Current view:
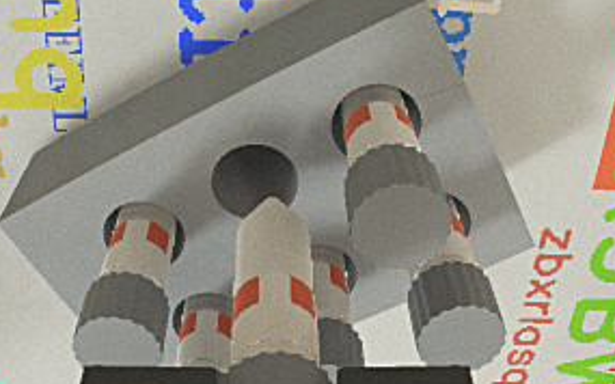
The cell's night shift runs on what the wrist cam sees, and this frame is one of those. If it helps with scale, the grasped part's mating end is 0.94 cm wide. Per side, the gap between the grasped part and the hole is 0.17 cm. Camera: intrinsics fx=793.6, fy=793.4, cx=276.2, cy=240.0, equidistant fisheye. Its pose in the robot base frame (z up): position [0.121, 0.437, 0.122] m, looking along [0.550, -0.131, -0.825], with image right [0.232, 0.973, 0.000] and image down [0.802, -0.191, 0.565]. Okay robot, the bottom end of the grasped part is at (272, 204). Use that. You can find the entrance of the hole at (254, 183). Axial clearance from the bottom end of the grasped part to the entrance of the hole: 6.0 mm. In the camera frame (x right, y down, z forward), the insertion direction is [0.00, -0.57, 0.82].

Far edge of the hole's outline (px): (254, 219)
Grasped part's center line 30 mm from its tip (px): (275, 348)
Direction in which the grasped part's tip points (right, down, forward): [-0.01, -0.55, 0.83]
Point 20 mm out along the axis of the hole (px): (251, 264)
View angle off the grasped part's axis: 31°
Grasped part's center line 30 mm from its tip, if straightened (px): (271, 351)
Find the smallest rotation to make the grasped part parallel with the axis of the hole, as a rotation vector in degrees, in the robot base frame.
[1, 1, 0]
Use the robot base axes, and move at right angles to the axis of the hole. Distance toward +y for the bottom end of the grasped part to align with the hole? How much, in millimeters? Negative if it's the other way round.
-2.5
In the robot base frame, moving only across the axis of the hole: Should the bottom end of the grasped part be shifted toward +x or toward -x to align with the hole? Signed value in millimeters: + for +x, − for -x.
-0.5
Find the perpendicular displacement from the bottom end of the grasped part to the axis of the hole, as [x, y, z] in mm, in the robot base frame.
[-0.5, -2.5, 0.0]
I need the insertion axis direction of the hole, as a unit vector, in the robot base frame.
[0.00, 0.00, -1.00]
